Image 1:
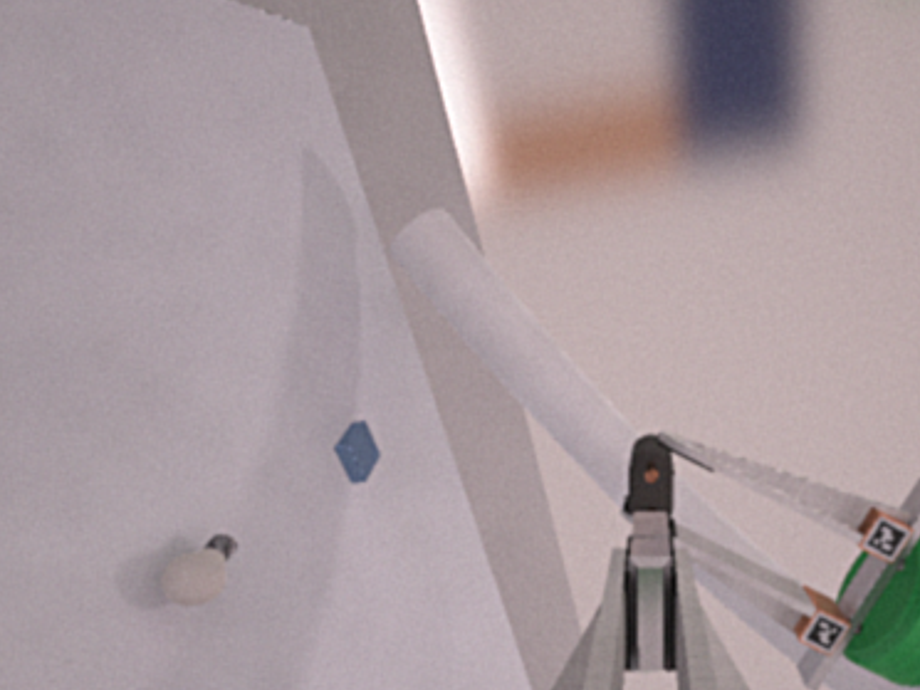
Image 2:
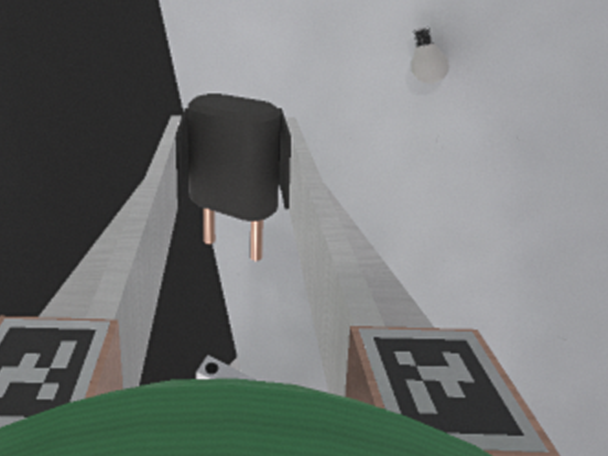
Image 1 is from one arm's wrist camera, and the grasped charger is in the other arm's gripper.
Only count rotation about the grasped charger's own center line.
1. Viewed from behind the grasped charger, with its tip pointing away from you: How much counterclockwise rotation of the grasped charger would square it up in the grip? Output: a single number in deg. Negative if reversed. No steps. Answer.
27.7

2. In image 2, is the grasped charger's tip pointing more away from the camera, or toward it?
Away
